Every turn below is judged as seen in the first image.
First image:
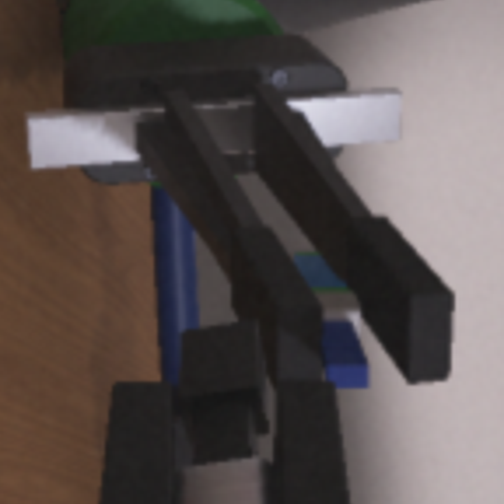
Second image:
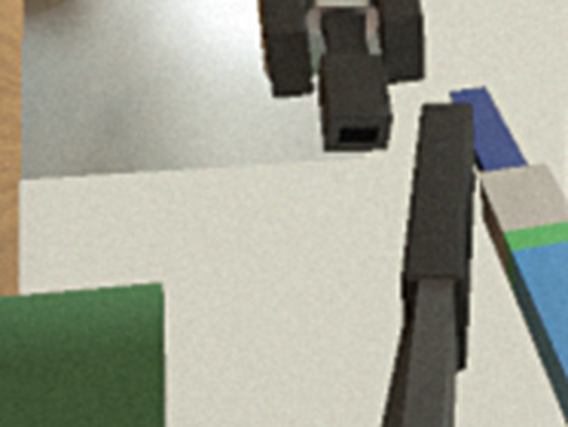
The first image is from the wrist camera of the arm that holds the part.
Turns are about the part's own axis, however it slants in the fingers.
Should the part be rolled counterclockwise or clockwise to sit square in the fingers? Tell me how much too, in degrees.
10° clockwise
